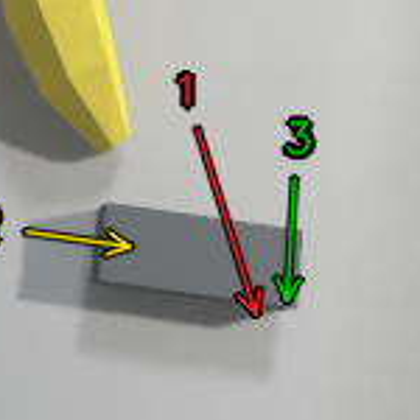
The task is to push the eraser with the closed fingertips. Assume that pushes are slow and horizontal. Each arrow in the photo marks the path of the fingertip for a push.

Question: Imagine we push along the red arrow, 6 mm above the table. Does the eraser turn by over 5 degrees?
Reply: Yes
